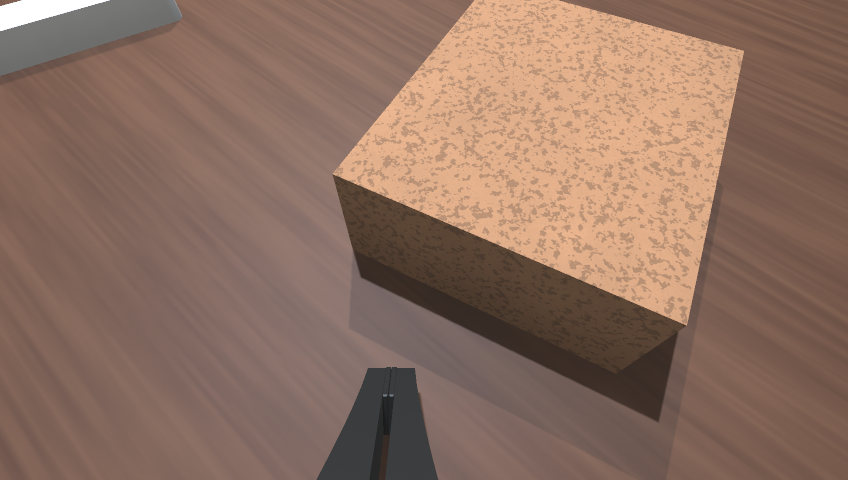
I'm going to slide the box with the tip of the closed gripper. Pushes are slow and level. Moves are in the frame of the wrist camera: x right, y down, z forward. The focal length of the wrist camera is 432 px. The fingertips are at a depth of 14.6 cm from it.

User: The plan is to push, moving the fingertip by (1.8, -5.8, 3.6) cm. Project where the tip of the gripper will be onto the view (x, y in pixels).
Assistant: (441, 219)

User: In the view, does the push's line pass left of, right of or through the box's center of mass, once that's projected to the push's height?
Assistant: Left of it

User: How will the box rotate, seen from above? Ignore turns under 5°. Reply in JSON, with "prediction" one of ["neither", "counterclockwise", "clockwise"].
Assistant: {"prediction": "clockwise"}
